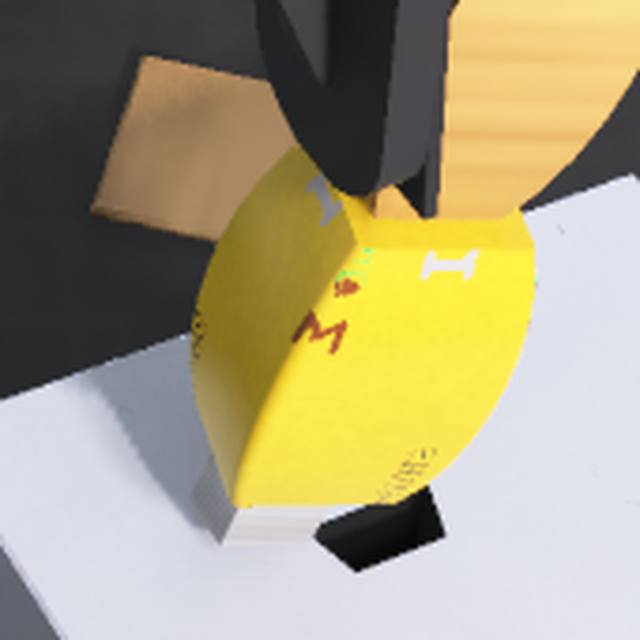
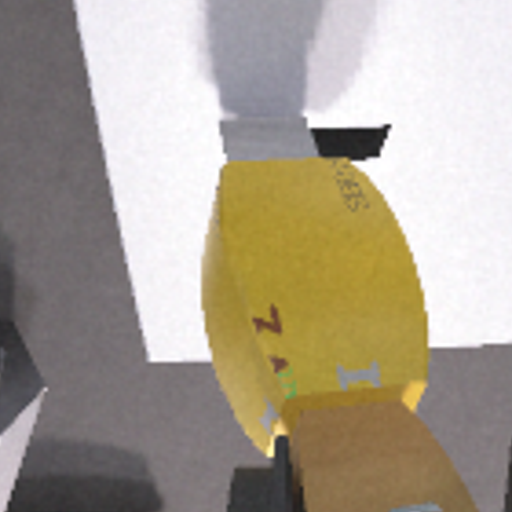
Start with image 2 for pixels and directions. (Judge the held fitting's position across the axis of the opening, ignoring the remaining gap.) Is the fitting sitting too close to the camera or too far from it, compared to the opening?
Too close

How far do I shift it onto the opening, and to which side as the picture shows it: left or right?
8.4 mm to the right

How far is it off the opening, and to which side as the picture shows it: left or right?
8.4 mm to the left

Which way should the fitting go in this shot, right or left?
It should go right.

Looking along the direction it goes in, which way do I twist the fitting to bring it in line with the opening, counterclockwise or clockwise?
Twist it 13.4° counterclockwise.

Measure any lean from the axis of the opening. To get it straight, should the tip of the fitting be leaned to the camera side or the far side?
Lean it 4.8° to the far side.

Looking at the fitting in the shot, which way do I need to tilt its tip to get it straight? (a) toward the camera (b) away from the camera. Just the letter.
b

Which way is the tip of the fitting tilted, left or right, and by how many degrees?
Left, 11.8 degrees
